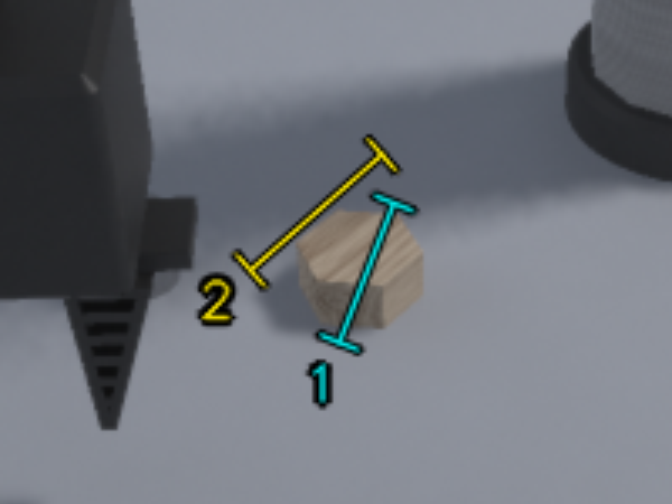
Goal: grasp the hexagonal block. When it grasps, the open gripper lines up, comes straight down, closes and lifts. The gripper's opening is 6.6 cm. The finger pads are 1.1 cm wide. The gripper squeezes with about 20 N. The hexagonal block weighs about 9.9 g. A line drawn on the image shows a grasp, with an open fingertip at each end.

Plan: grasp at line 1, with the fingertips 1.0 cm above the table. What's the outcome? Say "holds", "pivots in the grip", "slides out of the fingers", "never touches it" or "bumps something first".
holds
